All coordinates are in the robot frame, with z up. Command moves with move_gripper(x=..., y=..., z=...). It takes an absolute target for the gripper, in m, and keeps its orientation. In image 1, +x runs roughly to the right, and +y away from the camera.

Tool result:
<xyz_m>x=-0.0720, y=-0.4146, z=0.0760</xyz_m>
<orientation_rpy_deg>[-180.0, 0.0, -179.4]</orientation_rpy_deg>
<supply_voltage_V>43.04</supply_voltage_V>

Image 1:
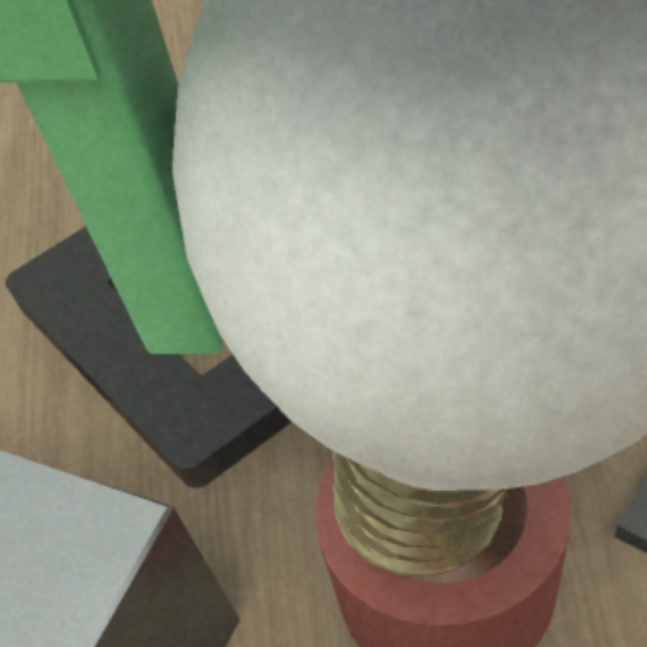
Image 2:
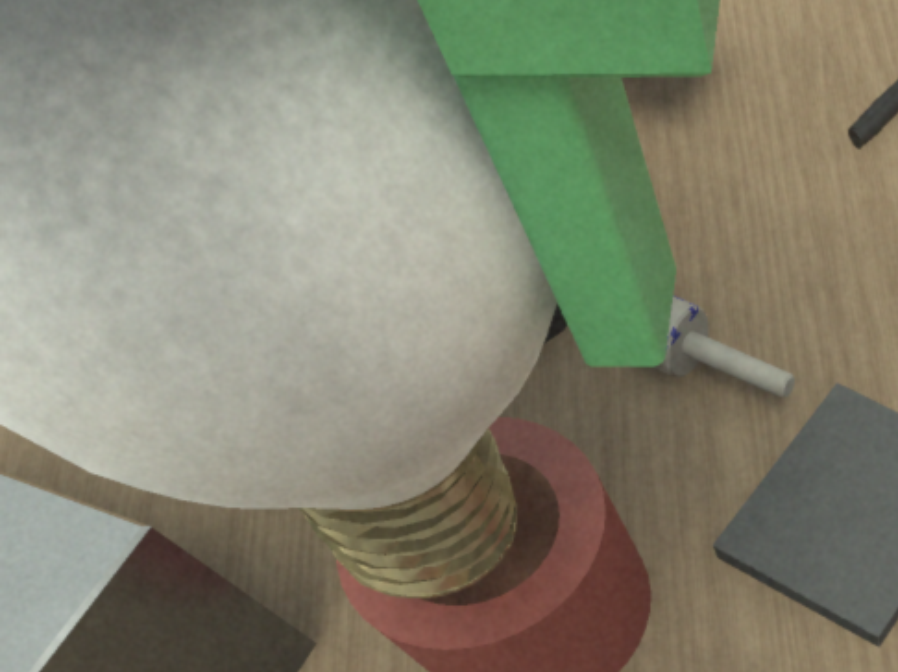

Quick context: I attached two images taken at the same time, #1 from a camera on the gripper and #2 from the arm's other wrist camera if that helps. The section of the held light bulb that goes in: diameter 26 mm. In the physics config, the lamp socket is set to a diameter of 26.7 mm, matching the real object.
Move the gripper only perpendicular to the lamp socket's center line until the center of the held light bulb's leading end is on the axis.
move_gripper(x=-0.0681, y=-0.4124, z=0.0760)
